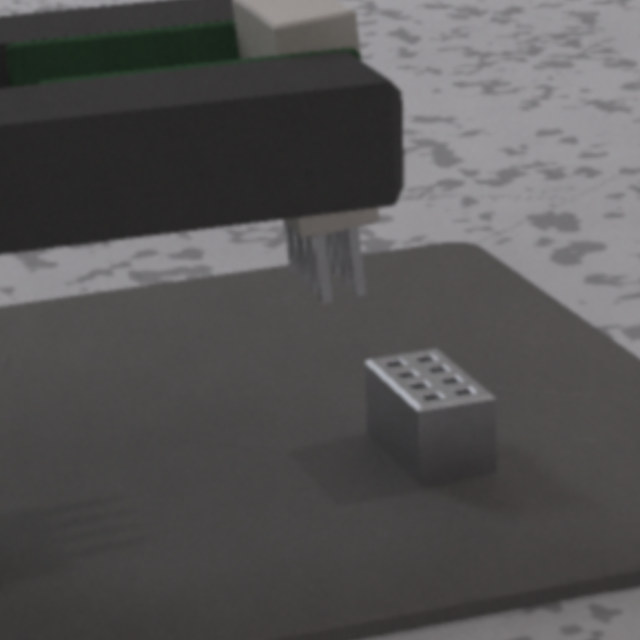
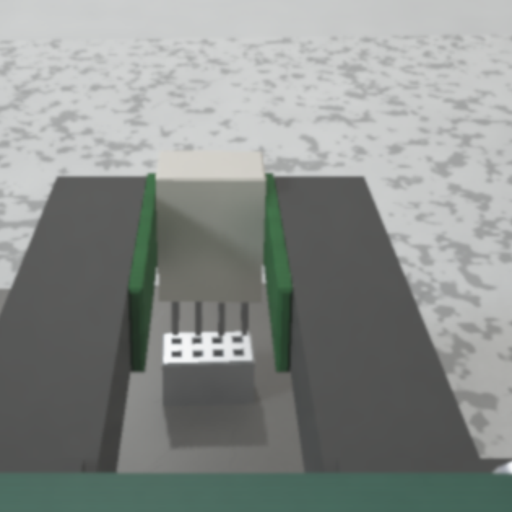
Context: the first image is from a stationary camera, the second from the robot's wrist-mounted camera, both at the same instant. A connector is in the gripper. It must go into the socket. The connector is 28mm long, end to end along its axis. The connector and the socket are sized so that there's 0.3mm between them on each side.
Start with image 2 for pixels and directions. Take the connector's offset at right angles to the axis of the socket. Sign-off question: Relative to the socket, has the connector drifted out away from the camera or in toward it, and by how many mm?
In toward the camera, 11 mm
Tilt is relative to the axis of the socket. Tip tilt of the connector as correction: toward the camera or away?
As correction, the tip should be tilted 5° toward the camera.
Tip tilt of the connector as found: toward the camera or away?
As found, the tip is tilted 5° away from the camera.
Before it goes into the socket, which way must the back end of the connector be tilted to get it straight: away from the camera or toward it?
The back end must be tilted 5° away from the camera.
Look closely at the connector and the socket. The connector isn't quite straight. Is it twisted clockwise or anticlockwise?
clockwise
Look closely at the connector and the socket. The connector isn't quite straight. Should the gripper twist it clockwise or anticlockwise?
anticlockwise
